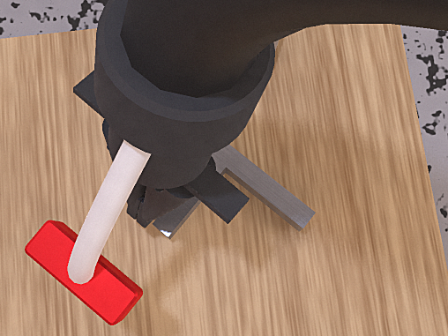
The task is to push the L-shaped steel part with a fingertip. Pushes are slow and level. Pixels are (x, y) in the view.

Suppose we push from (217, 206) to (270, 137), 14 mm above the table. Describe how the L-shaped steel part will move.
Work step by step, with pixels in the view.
In the view, it goes mostly up.
The center of mass is at (230, 190).
The push's line passes through the center of mass.
Pushing up, through the center of mass, slides it with almost no turn.
Answer: It slides along with almost no turn.
